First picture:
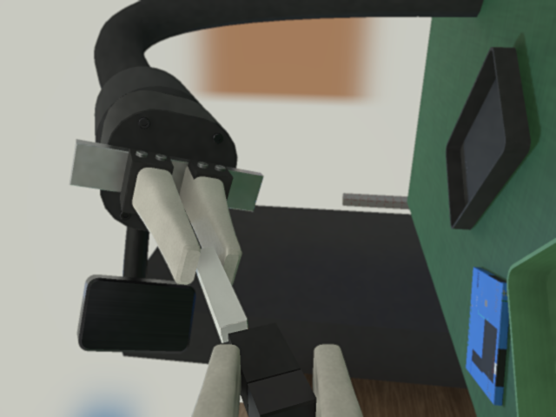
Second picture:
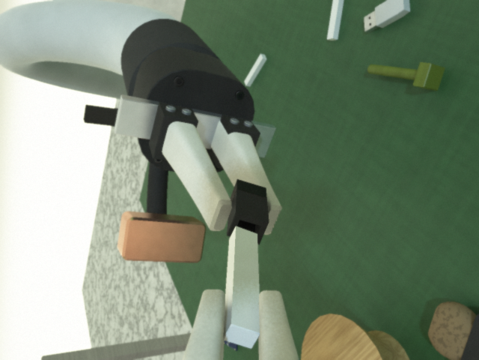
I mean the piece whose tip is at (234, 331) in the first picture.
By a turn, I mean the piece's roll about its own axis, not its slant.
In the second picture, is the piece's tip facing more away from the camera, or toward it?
away

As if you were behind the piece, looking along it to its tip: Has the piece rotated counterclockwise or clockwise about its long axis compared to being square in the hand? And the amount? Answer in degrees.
22.3° clockwise
